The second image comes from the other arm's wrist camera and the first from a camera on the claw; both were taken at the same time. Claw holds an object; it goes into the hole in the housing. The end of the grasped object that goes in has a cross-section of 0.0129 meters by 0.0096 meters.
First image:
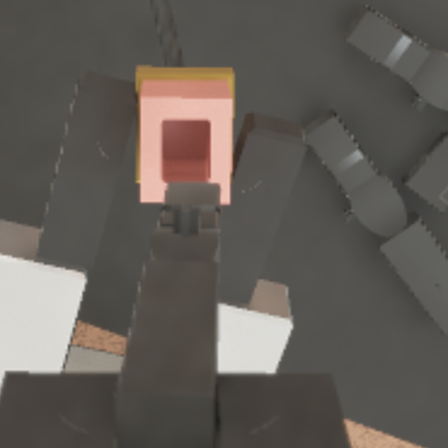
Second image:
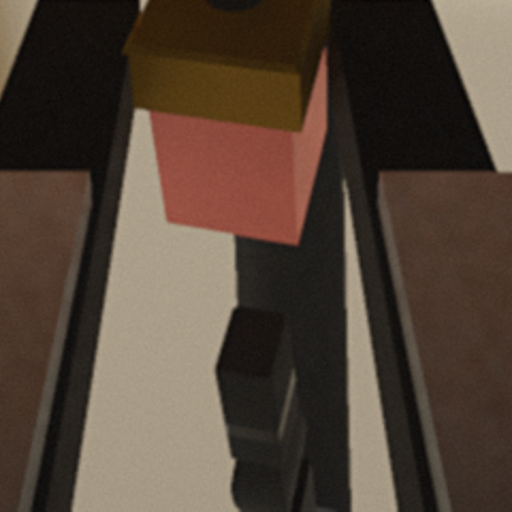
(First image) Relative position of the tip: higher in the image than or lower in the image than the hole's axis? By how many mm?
lower, 4 mm
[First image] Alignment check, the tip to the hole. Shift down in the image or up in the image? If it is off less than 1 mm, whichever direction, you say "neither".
up
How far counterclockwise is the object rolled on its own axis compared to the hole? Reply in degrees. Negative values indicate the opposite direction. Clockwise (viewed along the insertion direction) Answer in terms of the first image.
0
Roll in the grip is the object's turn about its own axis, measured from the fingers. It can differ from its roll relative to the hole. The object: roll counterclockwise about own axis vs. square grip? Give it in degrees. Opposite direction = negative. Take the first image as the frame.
0
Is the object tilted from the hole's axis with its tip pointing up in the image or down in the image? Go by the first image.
up
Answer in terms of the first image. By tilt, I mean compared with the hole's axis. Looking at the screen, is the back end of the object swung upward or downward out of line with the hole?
downward
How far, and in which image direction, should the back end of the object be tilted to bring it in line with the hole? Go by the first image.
3° to the right
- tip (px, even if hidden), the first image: [193, 216]
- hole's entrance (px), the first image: [185, 151]
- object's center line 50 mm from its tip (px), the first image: [180, 323]
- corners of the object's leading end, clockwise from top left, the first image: [167, 182], [219, 183], [218, 249], [167, 248]
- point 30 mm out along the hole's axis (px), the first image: [187, 185]
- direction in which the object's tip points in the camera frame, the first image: [0.05, -0.36, 0.93]
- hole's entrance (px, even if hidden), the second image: [249, 172]
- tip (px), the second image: [251, 340]
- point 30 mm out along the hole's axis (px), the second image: [260, 296]
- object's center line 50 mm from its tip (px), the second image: [276, 503]
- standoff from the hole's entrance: 37 mm
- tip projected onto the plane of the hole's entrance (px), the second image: [236, 192]
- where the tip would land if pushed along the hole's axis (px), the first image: [190, 169]
